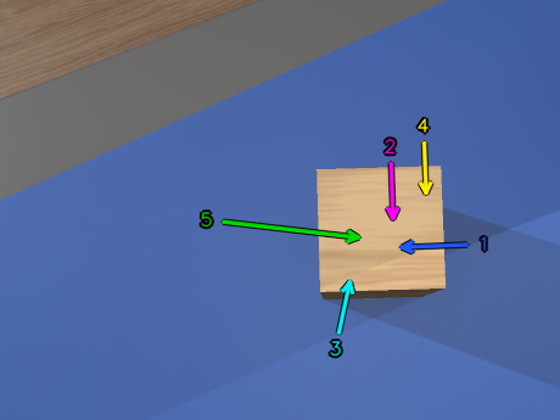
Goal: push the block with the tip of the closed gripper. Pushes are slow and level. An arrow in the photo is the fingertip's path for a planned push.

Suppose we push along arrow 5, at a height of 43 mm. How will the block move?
It slides along with almost no turn.
